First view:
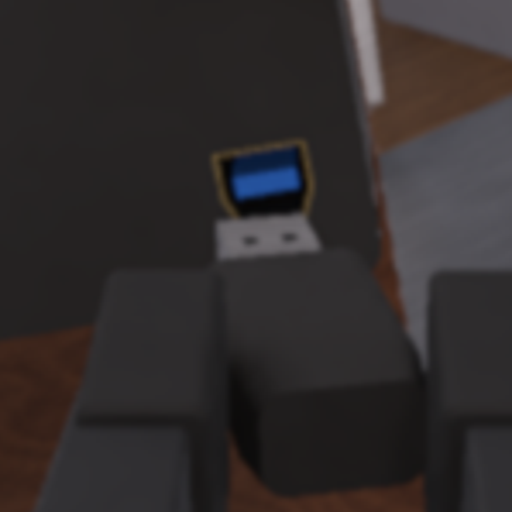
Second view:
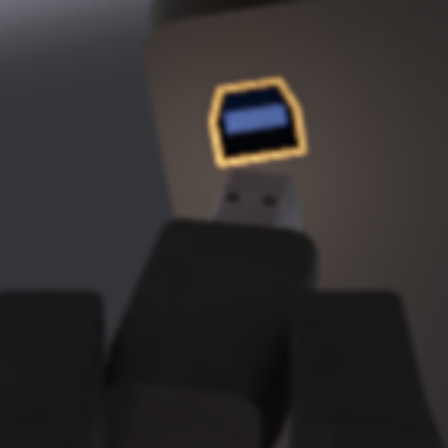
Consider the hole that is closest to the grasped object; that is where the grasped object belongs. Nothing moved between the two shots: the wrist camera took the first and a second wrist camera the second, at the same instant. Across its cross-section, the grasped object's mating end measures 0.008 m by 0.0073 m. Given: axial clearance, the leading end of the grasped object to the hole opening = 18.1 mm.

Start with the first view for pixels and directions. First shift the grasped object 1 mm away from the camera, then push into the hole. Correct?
Not yet. Tilt the grasped object's tail end 10 degrees left and 5 degrees away from the camera, pivoting on its tip. Twist it 10 degrees counterclockwise, as seen from its tail end. Then make that move, and slide it straight in.
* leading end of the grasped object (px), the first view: (260, 254)
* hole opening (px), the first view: (266, 186)
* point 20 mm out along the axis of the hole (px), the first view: (264, 277)
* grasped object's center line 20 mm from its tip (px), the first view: (301, 342)
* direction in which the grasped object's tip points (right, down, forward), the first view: [-0.20, -0.31, 0.93]
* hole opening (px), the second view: (255, 121)
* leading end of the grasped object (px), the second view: (261, 203)
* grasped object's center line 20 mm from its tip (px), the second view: (222, 315)
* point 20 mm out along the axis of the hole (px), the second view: (257, 198)
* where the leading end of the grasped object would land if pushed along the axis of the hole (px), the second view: (258, 133)
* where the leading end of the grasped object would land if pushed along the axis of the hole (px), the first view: (262, 173)

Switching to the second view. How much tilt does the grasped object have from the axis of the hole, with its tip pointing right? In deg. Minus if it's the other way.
11

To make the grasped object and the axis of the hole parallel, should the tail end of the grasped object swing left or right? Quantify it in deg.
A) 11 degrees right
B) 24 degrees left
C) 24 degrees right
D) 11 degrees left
A
